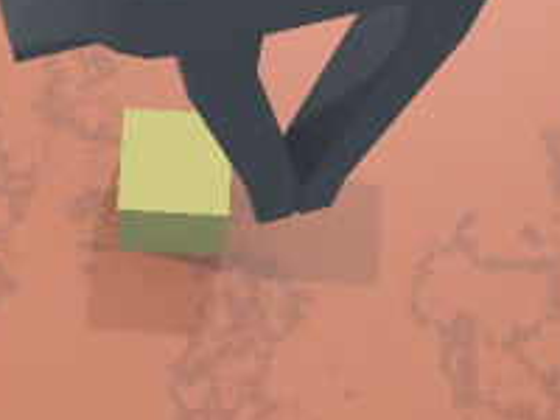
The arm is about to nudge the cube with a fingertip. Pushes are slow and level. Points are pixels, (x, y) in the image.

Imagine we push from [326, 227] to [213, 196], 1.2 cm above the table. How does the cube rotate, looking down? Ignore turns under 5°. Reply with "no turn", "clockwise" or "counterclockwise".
no turn
